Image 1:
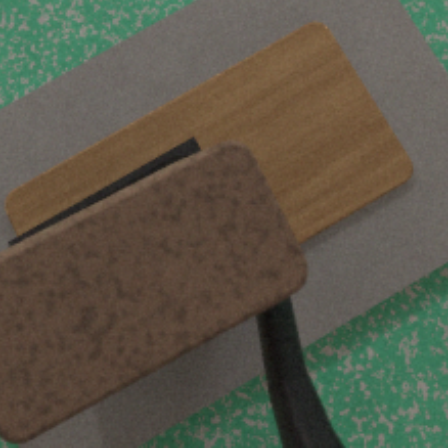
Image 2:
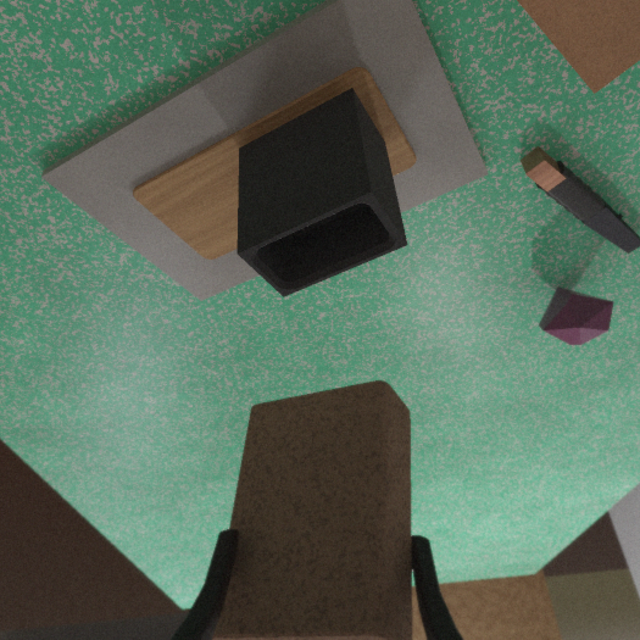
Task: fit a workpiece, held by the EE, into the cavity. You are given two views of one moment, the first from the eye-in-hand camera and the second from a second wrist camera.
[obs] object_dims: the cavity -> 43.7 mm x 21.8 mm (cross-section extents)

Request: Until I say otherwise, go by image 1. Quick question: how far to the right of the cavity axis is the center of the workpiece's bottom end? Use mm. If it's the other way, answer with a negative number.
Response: 2.8

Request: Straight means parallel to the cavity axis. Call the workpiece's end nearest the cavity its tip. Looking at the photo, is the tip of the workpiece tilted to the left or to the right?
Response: To the left.

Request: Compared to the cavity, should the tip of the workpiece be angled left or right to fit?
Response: Right.

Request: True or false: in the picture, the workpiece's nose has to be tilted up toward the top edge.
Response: False

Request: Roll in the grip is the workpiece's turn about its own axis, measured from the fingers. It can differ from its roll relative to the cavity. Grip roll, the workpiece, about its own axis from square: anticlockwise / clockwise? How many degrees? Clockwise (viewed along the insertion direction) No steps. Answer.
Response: 28.0° anticlockwise

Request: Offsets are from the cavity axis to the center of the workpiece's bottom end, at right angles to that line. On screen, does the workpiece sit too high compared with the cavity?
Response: No

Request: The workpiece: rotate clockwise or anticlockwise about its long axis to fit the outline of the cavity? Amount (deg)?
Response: 2.2° anticlockwise

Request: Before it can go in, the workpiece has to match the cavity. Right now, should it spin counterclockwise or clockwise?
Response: counterclockwise

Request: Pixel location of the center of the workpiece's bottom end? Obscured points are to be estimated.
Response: (111, 260)

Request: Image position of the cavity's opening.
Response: (130, 245)

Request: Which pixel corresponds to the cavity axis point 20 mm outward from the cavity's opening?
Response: (120, 246)

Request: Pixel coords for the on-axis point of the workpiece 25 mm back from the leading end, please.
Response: (117, 269)

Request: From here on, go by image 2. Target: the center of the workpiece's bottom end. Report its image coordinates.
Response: (329, 408)

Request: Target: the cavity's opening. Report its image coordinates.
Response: (323, 249)

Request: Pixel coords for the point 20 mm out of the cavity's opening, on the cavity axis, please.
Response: (328, 295)

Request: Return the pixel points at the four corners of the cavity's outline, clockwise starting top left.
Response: (252, 255), (366, 203), (394, 243), (286, 288)

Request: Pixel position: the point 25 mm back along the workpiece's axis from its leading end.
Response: (322, 497)

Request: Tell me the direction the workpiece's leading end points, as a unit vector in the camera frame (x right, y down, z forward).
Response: [0.07, -0.78, 0.63]

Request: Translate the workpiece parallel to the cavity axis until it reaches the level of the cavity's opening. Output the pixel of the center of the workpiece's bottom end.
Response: (315, 245)

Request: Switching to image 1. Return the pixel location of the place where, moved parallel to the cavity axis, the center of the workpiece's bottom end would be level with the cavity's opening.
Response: (141, 255)
